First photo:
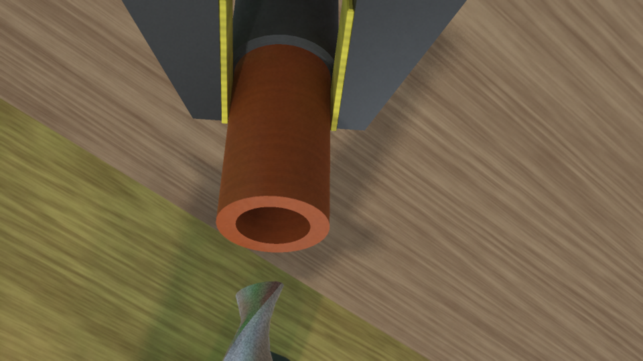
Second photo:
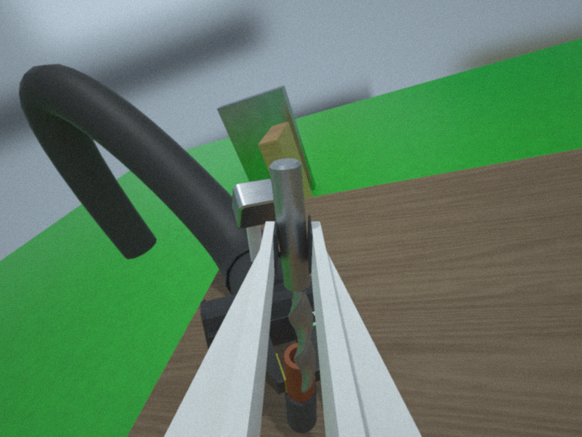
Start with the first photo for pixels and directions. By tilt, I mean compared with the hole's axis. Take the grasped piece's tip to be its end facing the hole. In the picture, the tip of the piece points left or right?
right

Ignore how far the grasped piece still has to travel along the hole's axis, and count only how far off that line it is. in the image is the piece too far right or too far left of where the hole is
too far left

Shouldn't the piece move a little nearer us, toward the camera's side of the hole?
Yes
